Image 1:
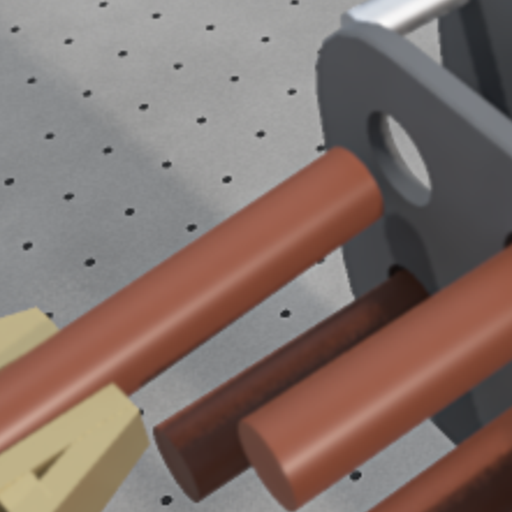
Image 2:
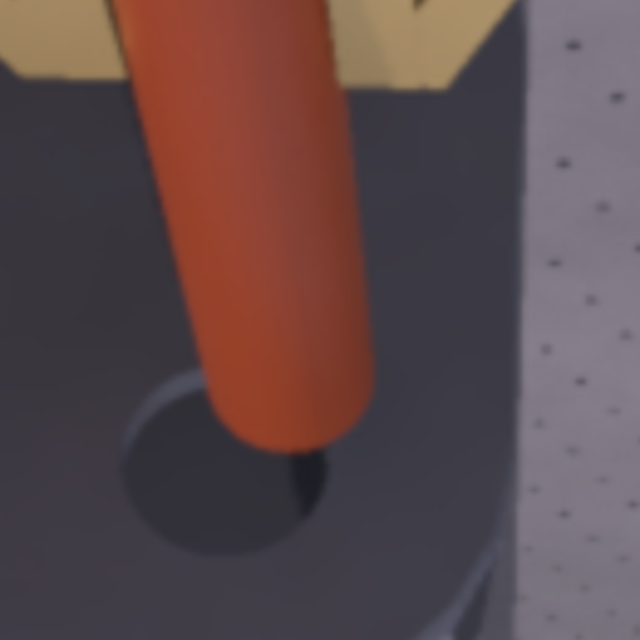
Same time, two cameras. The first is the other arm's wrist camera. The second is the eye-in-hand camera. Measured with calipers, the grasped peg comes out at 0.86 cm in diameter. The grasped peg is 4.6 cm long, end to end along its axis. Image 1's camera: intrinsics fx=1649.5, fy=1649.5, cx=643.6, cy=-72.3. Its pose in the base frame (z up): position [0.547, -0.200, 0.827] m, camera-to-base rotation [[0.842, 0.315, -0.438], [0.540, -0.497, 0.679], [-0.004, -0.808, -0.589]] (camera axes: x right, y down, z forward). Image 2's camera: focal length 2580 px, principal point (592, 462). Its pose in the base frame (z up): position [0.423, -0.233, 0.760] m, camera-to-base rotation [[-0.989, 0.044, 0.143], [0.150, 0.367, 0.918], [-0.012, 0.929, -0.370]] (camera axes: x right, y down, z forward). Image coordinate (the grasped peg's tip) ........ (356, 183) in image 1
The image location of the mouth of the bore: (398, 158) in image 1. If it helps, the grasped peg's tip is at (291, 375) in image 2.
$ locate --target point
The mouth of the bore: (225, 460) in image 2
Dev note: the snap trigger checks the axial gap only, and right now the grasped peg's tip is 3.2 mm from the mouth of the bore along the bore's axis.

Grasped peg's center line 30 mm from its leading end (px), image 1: (98, 360)
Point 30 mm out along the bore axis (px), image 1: (126, 317)
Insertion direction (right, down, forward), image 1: [0.73, -0.40, 0.55]
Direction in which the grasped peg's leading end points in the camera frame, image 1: [0.68, -0.45, 0.57]
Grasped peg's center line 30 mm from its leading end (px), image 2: (237, 63)
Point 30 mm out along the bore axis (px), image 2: (205, 192)
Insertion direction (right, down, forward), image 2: [-0.10, 0.37, 0.92]
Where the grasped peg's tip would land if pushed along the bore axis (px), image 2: (291, 399)
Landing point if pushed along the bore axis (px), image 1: (382, 167)
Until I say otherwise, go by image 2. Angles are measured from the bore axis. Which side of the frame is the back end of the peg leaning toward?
Left
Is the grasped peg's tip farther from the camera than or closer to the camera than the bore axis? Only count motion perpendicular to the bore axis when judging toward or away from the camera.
Farther
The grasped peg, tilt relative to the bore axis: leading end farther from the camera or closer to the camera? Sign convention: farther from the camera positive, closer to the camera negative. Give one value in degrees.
-2
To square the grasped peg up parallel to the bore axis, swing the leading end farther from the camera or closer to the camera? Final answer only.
Farther
